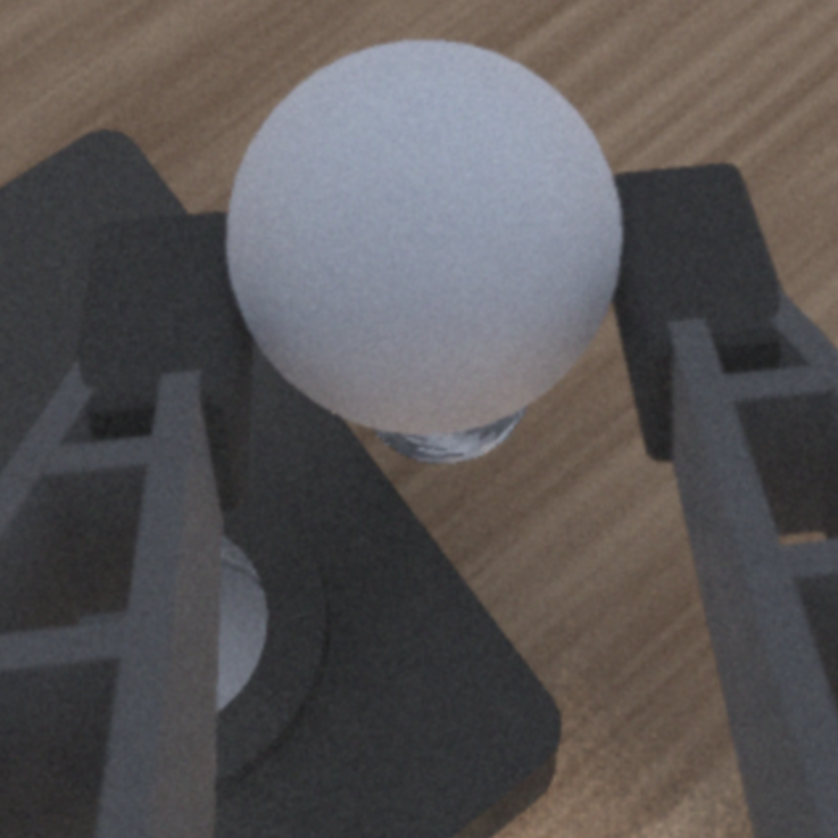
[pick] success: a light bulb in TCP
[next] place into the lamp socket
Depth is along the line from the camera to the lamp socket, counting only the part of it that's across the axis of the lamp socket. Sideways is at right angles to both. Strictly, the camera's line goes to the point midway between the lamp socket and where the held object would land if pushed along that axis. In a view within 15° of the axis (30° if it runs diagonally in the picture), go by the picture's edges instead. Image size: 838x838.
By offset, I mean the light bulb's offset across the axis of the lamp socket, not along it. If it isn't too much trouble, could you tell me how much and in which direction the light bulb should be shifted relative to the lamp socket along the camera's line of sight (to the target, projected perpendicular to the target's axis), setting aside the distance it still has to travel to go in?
8 mm toward the camera
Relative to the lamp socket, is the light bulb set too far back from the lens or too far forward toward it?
Too far back from the lens, 8 mm.
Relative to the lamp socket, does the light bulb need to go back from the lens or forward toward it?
Forward toward the lens, 8 mm.
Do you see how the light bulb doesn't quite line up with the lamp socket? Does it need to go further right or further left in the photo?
It needs to go further left.
